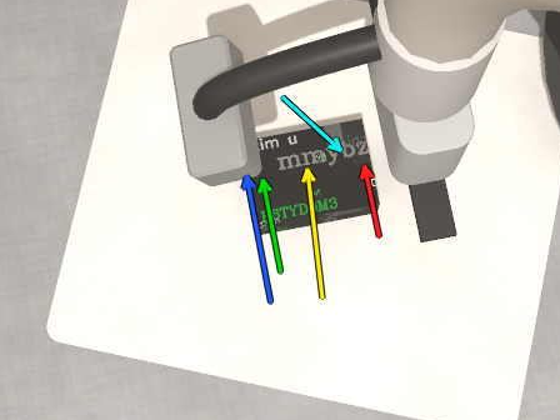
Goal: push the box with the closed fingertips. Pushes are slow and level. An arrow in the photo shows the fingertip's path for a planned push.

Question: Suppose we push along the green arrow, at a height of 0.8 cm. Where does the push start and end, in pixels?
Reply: From (280, 271) to (263, 180)

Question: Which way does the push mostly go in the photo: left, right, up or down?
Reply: up

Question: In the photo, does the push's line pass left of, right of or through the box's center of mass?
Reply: Left of it

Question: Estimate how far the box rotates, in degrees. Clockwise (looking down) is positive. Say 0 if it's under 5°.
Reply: 41
